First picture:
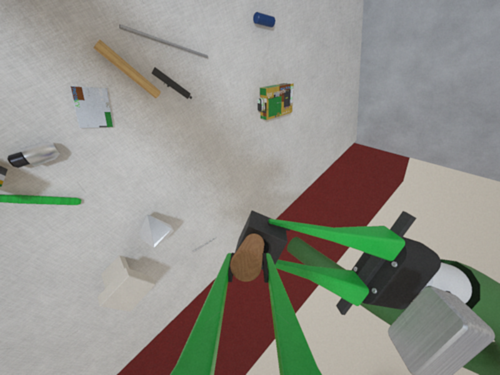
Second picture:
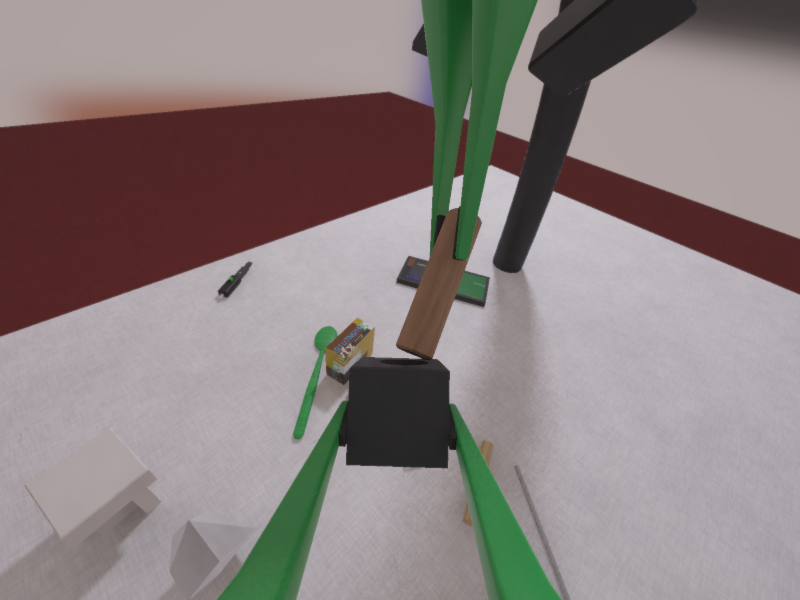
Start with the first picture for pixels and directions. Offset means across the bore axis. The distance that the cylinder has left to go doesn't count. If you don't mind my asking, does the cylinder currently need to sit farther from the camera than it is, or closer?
farther

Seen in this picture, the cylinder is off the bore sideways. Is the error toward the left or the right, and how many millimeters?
Toward the left, 4.2 mm

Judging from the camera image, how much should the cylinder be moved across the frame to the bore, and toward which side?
4.2 mm toward the right

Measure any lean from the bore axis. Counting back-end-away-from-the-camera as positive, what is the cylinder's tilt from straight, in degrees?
-21 degrees

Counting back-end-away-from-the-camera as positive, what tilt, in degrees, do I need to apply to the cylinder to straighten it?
21 degrees
